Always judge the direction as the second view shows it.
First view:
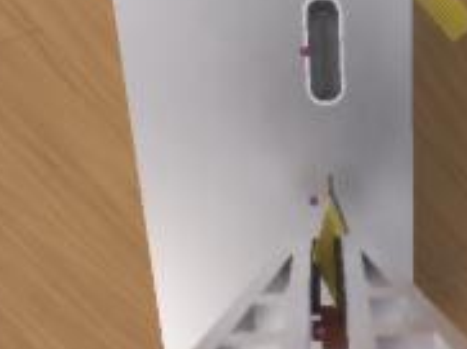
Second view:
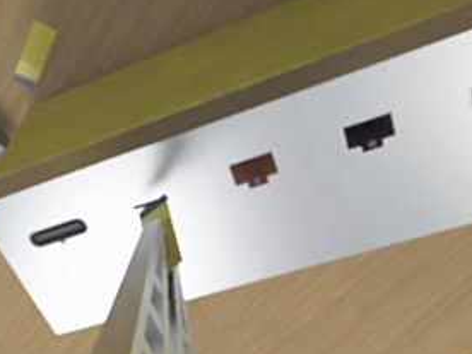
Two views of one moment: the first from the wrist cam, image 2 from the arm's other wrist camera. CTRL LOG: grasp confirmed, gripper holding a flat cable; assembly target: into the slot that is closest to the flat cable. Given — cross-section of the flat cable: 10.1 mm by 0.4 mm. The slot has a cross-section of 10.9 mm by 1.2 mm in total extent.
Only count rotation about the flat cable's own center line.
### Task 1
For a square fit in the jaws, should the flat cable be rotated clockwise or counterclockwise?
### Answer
clockwise
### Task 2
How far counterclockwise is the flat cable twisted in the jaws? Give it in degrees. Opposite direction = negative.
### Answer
18
